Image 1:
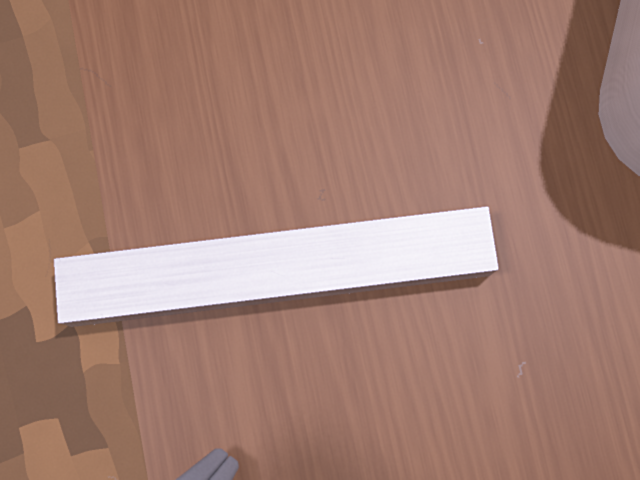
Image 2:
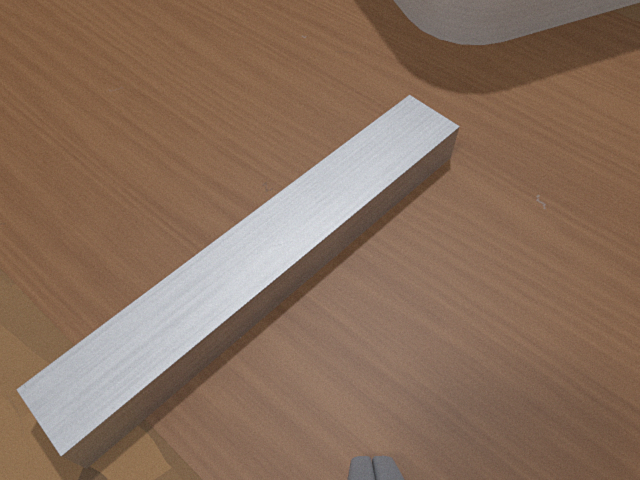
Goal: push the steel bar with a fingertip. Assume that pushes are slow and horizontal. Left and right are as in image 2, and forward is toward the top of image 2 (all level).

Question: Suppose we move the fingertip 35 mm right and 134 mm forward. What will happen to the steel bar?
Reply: It slides, and turns counterclockwise by about 10° (seen from above).

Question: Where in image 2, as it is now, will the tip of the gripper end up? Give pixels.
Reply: [446, 80]

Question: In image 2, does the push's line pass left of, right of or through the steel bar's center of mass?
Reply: Right of it

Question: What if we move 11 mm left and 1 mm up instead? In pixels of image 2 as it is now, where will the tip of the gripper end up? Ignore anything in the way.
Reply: [323, 466]
